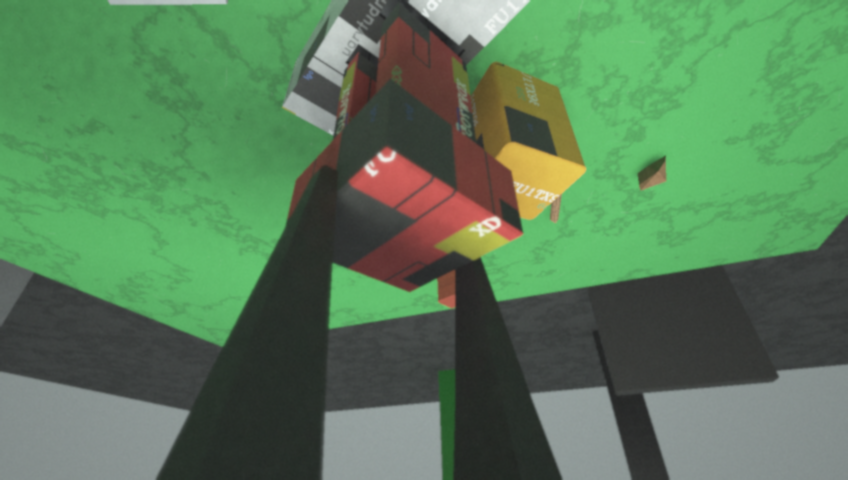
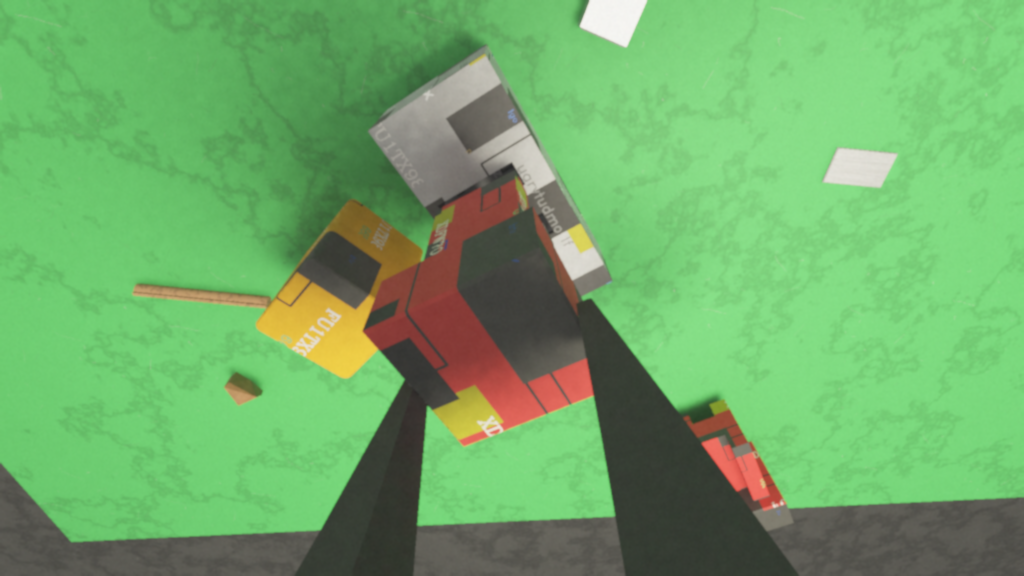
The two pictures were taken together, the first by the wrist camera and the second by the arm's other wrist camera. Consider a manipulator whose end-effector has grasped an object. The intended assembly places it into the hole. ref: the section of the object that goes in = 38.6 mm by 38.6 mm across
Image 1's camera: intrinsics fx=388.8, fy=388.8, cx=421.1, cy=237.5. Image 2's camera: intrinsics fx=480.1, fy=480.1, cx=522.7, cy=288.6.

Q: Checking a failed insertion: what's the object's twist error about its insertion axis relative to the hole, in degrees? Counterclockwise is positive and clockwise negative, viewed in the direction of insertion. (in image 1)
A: -3°

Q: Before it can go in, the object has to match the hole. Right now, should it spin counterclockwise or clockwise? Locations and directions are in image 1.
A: counterclockwise
